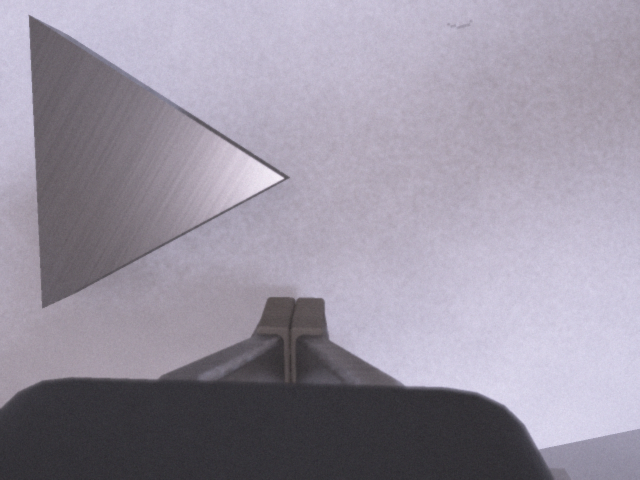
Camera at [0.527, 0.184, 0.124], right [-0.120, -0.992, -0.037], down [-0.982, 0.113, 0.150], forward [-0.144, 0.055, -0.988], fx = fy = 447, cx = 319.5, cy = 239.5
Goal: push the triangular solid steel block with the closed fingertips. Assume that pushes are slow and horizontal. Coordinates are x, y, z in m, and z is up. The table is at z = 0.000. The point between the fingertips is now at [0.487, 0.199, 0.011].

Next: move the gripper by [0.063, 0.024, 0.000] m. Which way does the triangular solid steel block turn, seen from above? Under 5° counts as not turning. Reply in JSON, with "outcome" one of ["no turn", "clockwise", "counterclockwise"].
{"outcome": "counterclockwise"}

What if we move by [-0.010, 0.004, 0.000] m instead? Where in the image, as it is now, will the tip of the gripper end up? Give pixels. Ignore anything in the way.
[287, 366]

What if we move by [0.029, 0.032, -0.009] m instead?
[171, 229]
